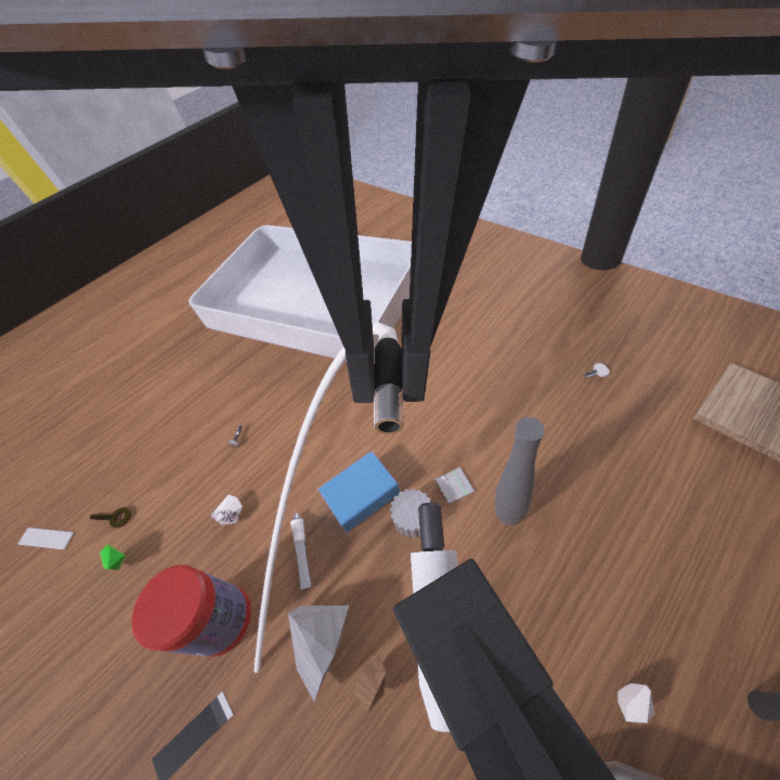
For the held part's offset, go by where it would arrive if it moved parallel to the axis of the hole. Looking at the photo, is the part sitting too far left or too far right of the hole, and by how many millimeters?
Too far right, 9.7 mm
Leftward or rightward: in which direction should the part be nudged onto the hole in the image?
Leftward
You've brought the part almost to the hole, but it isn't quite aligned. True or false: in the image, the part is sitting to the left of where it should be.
False
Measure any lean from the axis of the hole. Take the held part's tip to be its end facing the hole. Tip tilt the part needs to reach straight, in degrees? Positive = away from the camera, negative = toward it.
+12°
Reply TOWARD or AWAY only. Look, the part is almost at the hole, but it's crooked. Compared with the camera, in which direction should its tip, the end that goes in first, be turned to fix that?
AWAY
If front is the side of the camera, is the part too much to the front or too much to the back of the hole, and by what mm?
Too much to the front, 1.0 mm.
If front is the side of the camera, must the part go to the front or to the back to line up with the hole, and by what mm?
To the back, 1.0 mm.
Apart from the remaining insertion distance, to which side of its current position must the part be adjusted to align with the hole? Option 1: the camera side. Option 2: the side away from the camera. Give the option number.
2
